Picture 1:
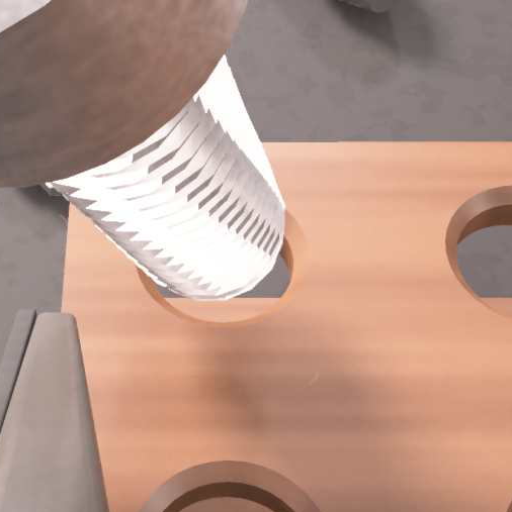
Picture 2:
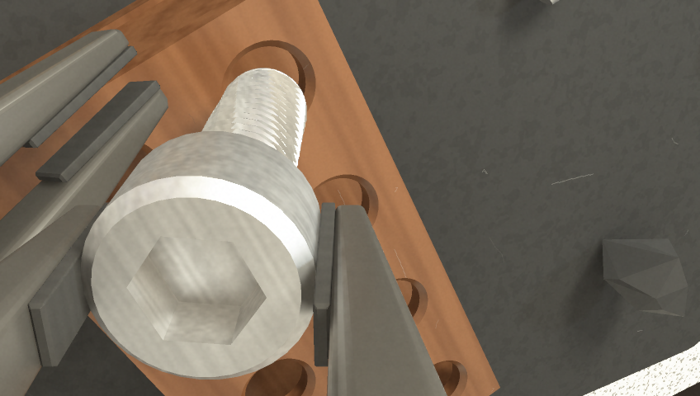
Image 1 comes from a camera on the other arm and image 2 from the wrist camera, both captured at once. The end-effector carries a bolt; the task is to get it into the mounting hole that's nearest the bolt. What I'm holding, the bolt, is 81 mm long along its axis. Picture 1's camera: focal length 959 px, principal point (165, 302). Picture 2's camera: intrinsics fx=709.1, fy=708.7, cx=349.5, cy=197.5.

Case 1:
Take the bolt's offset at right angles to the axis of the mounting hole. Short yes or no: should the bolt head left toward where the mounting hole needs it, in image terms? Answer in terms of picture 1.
No

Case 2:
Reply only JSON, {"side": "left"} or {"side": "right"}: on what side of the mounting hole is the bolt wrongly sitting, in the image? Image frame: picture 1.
{"side": "left"}

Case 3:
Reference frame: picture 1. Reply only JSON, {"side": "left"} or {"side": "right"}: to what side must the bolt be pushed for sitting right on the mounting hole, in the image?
{"side": "right"}

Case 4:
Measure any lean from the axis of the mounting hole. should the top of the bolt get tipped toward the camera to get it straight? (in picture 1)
no

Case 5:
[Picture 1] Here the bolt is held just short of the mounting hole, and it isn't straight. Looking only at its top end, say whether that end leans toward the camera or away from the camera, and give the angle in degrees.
Toward the camera, 21°

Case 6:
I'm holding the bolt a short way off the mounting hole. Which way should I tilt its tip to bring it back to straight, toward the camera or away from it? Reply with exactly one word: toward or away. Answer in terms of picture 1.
toward

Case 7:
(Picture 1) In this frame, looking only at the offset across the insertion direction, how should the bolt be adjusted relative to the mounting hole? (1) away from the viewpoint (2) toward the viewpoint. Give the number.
1

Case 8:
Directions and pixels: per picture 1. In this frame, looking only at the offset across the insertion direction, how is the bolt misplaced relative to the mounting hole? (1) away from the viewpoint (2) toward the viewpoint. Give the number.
2

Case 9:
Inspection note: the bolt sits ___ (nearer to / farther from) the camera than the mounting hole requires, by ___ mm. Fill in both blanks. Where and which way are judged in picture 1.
Nearer to, 4.6 mm

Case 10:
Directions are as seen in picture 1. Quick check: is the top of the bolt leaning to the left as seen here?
Yes.
